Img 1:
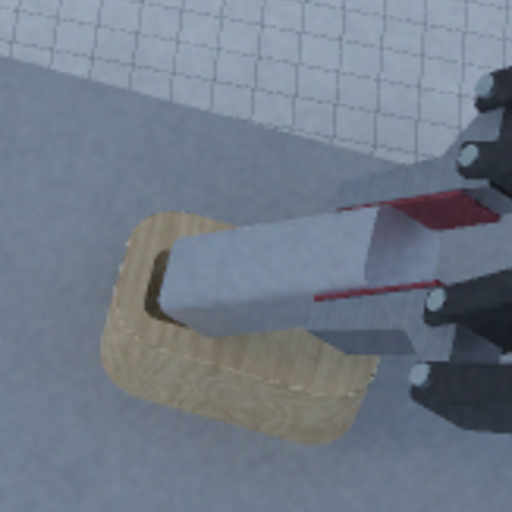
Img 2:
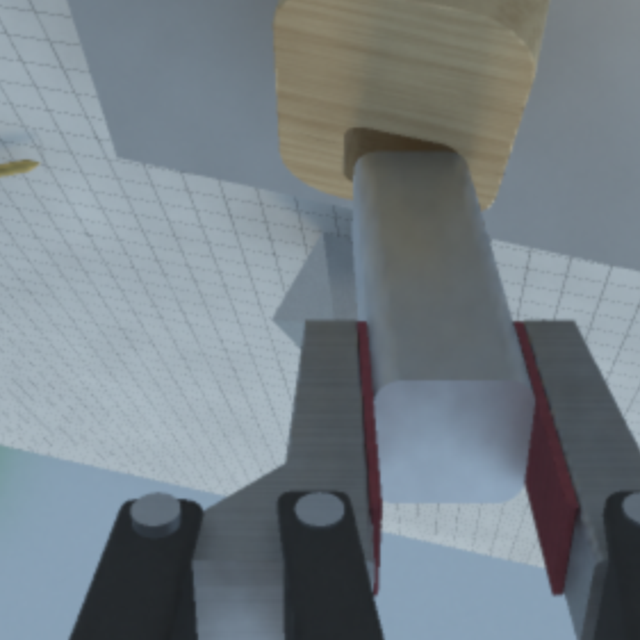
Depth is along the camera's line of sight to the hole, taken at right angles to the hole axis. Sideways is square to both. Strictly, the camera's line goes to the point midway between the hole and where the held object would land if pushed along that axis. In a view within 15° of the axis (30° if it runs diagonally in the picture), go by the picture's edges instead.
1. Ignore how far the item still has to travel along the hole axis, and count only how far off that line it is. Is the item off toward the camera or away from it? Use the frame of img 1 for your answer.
toward
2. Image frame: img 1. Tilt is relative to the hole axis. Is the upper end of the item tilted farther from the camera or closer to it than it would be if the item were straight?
closer
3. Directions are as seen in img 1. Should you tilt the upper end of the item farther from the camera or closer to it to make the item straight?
farther
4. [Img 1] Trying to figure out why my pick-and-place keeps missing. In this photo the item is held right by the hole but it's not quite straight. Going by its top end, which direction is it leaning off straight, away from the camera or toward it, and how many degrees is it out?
Toward the camera, 11°
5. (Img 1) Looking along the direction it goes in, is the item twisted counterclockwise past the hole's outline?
Yes.
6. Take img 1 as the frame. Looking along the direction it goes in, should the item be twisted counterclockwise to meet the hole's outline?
No.
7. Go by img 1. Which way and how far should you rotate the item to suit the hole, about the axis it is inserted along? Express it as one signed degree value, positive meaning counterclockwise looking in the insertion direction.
-4°
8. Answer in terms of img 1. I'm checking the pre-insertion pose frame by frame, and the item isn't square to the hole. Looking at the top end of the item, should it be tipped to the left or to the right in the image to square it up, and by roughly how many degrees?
To the left, about 37°
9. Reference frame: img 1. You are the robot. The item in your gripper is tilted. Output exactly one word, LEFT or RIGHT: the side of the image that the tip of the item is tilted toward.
LEFT
